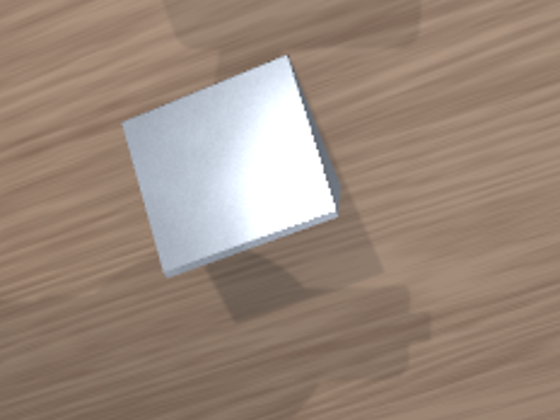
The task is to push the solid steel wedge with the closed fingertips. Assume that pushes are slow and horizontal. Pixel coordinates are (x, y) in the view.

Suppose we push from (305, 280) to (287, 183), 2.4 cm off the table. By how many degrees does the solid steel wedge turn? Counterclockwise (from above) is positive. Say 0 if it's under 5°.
31
